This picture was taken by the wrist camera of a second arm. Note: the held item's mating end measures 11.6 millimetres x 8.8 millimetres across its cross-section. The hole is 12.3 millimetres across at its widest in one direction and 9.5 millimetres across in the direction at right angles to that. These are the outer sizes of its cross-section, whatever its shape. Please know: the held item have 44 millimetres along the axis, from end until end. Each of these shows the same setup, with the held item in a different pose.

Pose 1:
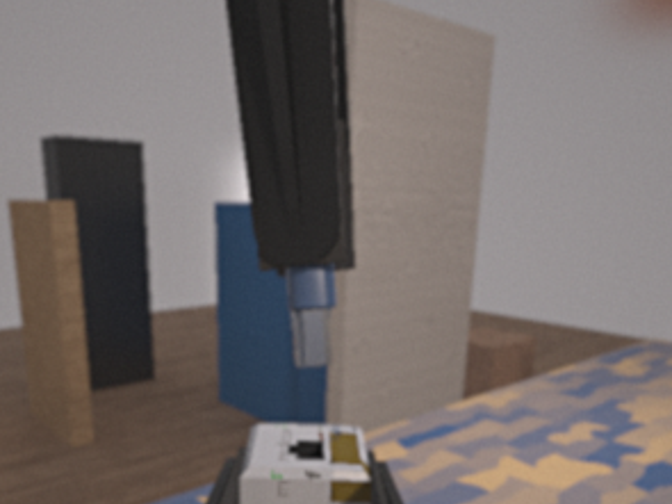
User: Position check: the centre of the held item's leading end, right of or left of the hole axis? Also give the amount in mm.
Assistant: 1 mm right

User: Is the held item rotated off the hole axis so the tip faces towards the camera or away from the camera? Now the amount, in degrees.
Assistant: 15° towards

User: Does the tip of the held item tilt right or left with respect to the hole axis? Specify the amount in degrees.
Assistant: 6° right
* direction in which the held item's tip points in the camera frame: [0.08, 1.00, 0.04]
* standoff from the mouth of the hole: 25 mm

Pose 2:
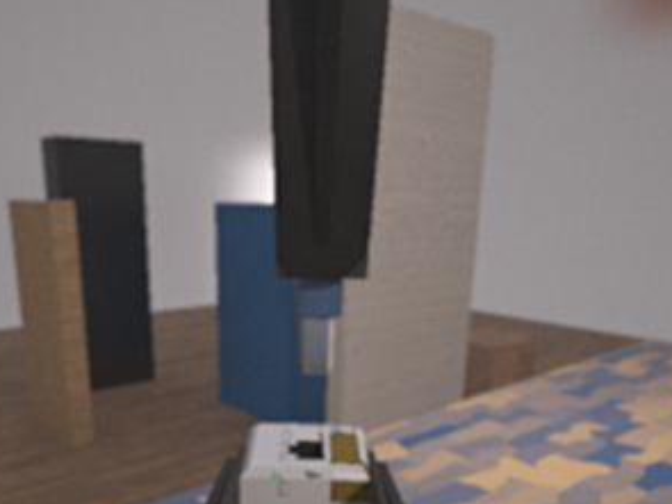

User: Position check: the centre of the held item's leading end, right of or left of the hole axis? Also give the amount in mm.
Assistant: 2 mm right

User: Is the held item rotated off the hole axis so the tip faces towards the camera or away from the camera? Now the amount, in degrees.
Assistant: 3° towards

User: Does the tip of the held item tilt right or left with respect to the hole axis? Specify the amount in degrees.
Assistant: 0°
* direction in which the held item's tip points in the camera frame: [-0.02, 0.97, 0.25]
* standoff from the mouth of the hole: 24 mm
